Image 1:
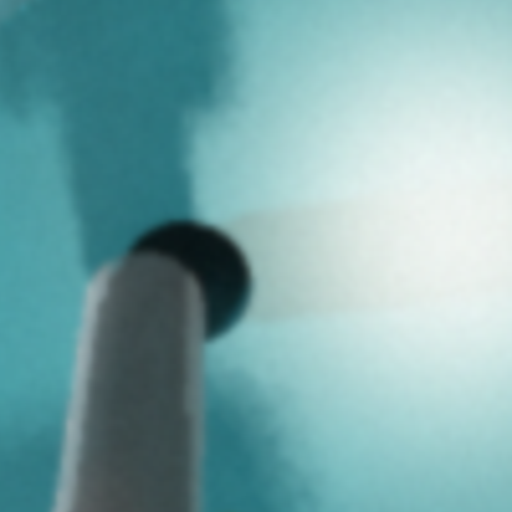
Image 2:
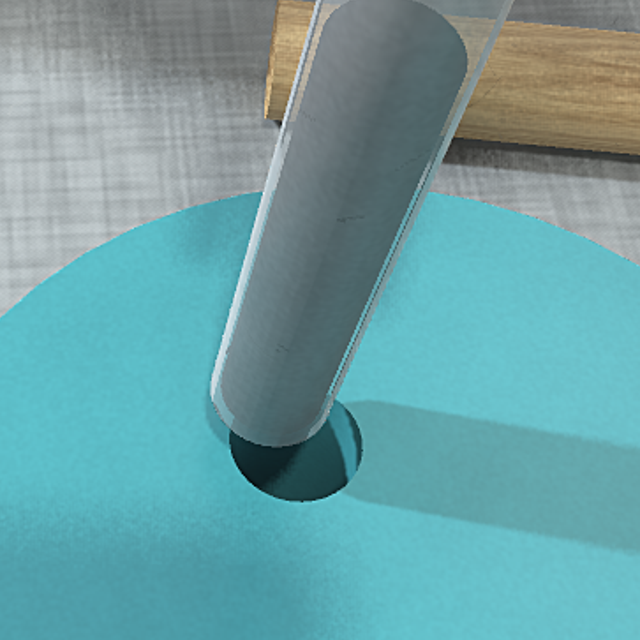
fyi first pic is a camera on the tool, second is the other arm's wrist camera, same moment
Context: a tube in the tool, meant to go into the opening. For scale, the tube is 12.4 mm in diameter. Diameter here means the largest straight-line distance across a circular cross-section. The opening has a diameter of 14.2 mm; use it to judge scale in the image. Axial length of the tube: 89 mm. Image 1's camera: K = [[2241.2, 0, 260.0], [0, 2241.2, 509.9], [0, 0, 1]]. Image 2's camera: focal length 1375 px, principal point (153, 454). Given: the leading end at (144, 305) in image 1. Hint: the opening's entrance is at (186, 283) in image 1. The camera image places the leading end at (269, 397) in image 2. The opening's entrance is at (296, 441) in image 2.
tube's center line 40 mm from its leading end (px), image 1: (132, 468)
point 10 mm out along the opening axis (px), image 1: (179, 317)
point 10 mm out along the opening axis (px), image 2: (309, 393)
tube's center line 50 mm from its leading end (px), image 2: (396, 45)
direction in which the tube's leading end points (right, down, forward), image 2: [-0.10, 0.45, 0.88]
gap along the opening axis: 7 mm
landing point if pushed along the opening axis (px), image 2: (261, 430)
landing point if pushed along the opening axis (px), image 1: (150, 282)
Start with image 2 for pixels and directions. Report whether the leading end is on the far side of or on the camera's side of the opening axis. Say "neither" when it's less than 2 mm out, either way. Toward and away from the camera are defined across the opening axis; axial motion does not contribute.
neither
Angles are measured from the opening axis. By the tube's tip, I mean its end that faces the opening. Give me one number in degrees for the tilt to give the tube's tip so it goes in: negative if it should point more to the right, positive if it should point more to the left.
-3.6°
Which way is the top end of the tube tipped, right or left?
It's tipped right.
